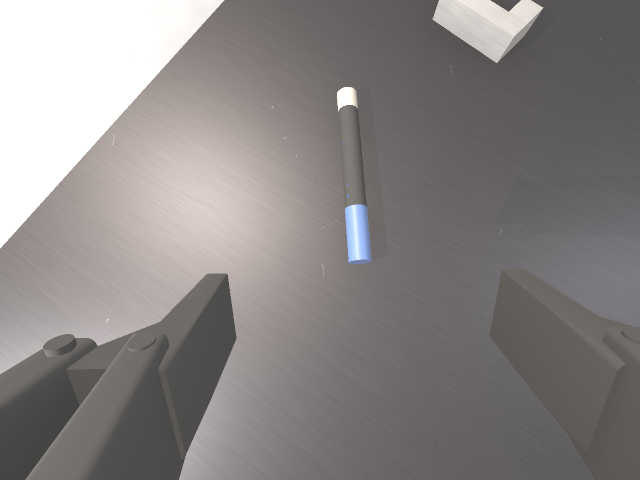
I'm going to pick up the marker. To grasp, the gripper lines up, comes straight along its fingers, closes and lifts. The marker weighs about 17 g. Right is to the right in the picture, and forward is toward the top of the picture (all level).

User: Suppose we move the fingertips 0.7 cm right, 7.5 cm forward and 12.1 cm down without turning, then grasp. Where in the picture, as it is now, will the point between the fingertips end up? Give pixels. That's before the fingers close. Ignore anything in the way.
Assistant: [351, 210]

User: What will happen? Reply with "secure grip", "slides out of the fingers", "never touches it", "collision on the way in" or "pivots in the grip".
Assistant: secure grip
